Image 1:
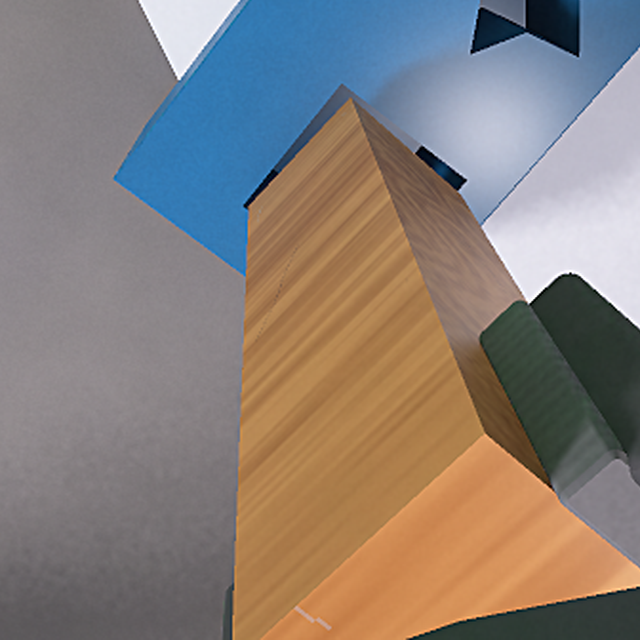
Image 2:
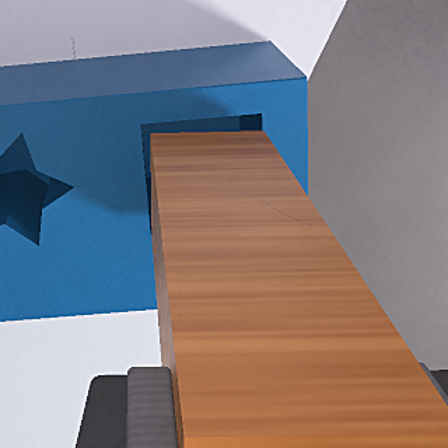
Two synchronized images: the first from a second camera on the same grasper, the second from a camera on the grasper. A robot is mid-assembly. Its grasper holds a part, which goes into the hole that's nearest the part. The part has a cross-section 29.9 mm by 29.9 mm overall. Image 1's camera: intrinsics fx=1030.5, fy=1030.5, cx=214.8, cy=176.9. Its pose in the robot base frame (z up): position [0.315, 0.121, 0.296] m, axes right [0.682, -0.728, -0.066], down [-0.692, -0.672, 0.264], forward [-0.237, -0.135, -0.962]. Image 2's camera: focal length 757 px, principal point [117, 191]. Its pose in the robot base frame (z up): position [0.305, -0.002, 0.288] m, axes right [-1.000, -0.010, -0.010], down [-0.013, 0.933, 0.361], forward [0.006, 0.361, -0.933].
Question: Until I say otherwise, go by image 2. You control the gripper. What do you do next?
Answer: Roll the part 4 degrees counterclockwise, as seen from its tail end. Then guide it straight in.
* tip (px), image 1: [354, 200]
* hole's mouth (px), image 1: [353, 193]
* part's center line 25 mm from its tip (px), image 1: [366, 243]
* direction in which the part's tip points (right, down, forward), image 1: [0.04, -0.28, 0.96]
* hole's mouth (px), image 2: [204, 175]
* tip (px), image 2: [206, 185]
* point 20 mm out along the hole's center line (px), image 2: [212, 202]
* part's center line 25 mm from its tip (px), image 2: [216, 219]
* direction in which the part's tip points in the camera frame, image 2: [0.01, -0.33, 0.94]
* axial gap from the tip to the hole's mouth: 6.5 mm
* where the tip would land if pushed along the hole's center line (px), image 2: [204, 177]
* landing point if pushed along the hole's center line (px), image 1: [352, 191]
